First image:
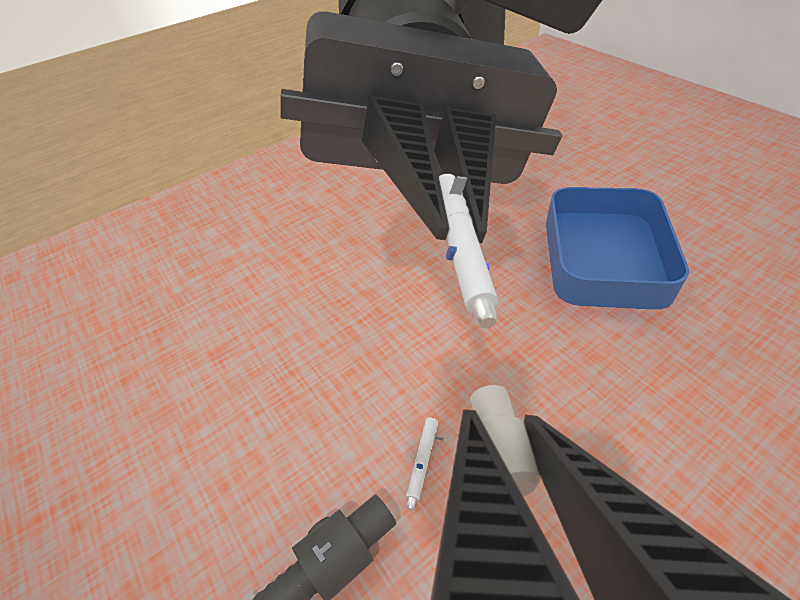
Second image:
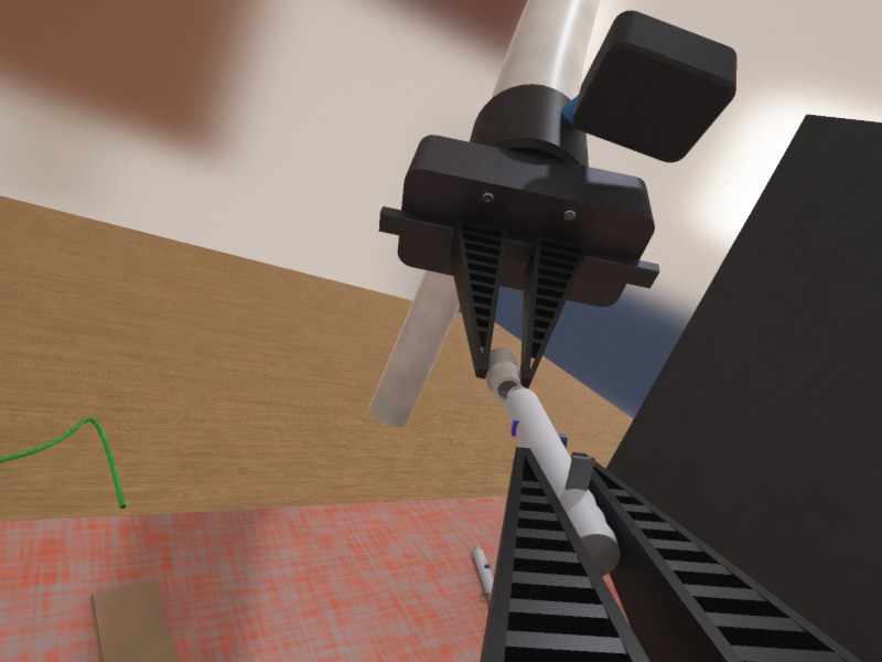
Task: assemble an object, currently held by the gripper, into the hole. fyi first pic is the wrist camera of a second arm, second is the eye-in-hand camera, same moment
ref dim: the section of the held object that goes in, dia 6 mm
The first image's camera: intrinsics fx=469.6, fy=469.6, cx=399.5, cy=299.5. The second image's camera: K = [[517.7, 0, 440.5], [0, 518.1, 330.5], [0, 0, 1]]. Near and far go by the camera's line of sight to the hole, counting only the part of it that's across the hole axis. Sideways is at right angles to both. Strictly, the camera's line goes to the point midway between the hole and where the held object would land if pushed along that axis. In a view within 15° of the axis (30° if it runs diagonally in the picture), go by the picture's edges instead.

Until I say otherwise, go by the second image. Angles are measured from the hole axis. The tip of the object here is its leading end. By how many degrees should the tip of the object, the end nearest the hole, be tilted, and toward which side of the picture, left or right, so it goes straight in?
2° to the right

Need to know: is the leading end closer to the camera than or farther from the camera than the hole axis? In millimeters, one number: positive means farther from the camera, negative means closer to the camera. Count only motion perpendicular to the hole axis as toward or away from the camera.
-7.1

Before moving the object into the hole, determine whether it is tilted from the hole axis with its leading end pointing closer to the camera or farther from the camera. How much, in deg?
1 degree farther
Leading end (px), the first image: (487, 323)
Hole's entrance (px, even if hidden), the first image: (489, 395)
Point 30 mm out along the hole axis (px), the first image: (466, 308)
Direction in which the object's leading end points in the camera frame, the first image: [0.11, 0.73, -0.67]
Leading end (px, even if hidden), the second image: (517, 393)
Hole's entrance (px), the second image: (508, 390)
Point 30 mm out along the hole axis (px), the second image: (525, 437)
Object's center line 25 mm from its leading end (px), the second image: (537, 436)
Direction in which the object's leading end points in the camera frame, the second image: [-0.05, -0.29, 0.95]
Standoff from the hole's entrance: 18.1 mm
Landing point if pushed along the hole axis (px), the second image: (507, 369)
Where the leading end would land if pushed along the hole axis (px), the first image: (504, 379)

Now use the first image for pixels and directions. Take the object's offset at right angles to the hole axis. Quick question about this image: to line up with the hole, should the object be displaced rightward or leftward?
It should be displaced leftward.

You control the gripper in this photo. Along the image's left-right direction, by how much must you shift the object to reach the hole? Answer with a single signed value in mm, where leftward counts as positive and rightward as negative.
+4.7 mm
